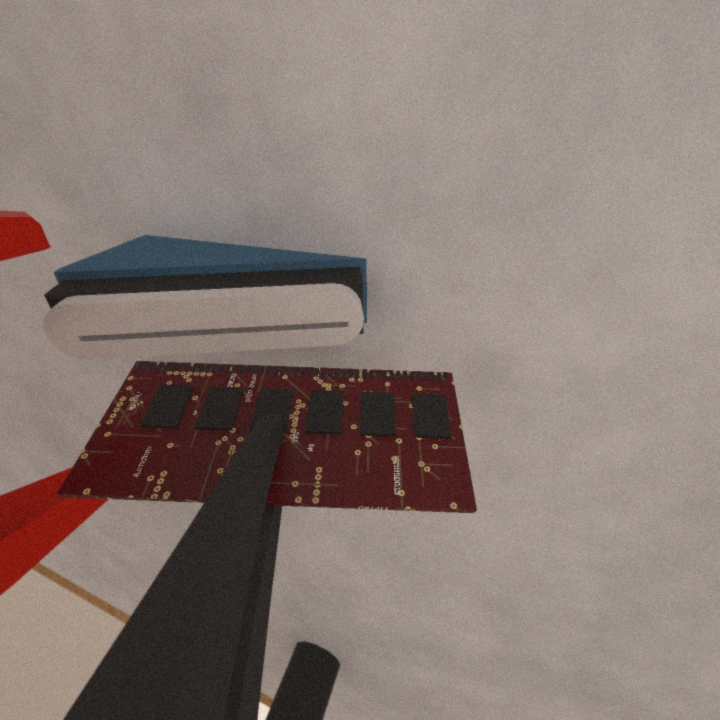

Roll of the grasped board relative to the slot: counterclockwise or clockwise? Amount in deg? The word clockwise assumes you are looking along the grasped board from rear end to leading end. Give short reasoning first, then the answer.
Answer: Across its leading end, its midline runs from (145,362) to (443,373)
Matched to the slot, that would run from (147,365) to (444,370)
So it's rolled about 2° clockwise
So: 2° clockwise
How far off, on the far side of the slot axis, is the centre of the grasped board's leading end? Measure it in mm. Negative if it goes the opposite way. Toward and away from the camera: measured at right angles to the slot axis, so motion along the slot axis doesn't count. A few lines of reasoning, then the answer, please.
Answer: Leading end at (294,367), slot at (216,332)
Gap along the axis ≈ 29.6 mm
Pushed straight in, it lands at (298,321)
Its miss has a component of 31.4 px toward the camera
Scale that way ≈ 2.42 px/mm
Offset = 31.4 / 2.42 = 13.0 mm
So: -13.0
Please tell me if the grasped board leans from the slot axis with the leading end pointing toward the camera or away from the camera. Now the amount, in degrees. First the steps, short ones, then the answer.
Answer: If it were straight, the grasped board would be seen about 35° from end-on
It's seen about 46° from end-on
Its rear end leans 46 - 35 = 11° away from the camera, so its leading end points toward the camera
So: 11° toward
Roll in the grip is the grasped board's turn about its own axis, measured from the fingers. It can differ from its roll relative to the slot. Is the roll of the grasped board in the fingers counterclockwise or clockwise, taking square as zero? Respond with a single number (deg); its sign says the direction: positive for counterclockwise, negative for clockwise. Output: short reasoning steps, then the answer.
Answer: Across its leading end, its midline runs from (145,362) to (443,373)
Square in the fingers, that would run from (146,364) to (443,371)
So it's rolled about 1° clockwise
So: -1
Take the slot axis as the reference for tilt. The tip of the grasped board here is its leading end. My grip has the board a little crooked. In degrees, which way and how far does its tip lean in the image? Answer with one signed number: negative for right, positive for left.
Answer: -3°
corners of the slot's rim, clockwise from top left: (83,336), (342,322), (342,327), (85,342)
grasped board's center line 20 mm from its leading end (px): (283,421)
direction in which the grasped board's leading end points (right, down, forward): [0.03, -0.70, 0.72]
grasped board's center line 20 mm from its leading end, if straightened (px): (290,412)
